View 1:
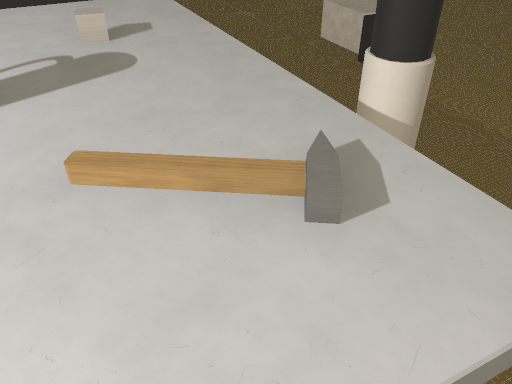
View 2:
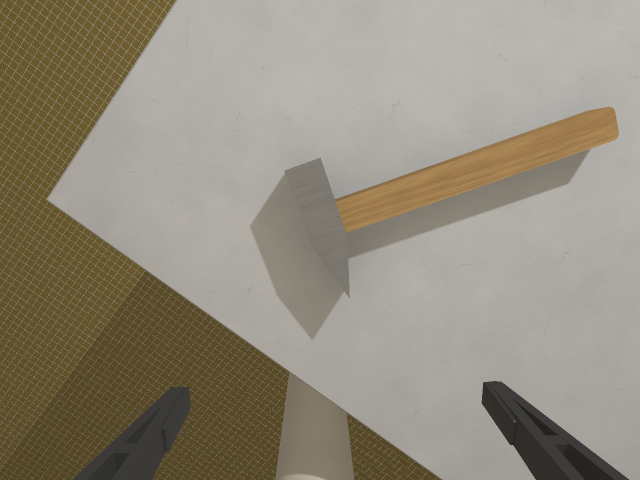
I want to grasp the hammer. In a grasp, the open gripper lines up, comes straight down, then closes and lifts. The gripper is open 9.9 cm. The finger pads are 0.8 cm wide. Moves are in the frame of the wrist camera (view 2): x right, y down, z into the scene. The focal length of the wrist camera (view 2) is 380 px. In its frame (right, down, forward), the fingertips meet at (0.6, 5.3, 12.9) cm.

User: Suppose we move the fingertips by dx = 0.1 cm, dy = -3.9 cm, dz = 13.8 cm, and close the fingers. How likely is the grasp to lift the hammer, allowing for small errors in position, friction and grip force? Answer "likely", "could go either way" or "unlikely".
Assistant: could go either way

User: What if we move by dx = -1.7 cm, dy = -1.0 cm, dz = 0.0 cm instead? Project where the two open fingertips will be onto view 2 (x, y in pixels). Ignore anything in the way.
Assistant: (139, 366) and (431, 361)

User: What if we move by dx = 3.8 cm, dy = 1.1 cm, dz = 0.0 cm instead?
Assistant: (303, 430) and (594, 425)

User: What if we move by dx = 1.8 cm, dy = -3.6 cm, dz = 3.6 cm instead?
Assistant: (259, 279) and (488, 275)

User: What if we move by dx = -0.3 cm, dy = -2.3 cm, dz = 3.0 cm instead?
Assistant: (207, 312) and (443, 308)

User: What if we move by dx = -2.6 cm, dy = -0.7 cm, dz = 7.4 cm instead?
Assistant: (189, 327) and (374, 324)
